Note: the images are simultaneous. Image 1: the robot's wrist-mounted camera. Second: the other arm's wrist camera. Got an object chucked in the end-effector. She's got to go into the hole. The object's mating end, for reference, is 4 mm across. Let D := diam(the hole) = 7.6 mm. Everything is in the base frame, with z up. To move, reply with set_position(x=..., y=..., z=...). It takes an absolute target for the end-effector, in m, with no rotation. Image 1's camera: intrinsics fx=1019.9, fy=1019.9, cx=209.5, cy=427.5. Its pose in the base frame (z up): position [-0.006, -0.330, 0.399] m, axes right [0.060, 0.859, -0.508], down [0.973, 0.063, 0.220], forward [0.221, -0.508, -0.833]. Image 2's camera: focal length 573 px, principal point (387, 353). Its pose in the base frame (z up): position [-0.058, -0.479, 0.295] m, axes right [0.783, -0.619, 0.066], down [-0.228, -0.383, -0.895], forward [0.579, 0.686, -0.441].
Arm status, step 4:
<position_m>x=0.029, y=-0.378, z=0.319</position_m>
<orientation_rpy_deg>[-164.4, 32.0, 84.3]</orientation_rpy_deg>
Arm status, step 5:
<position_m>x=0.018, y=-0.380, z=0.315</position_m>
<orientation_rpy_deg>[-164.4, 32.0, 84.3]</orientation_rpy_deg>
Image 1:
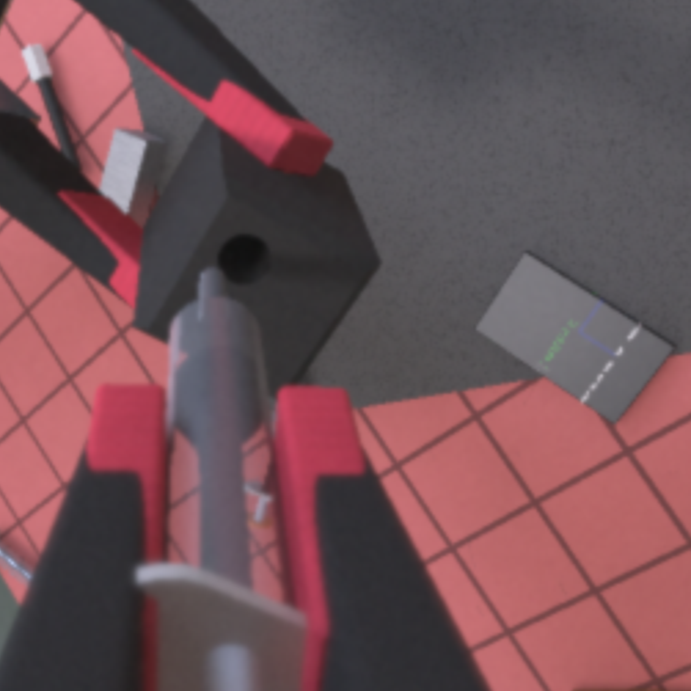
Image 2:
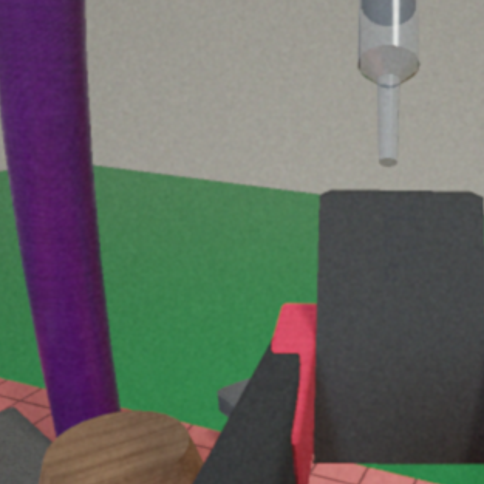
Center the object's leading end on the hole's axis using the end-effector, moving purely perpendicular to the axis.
set_position(x=0.018, y=-0.376, z=0.313)
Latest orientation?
[-164.4, 32.0, 84.3]
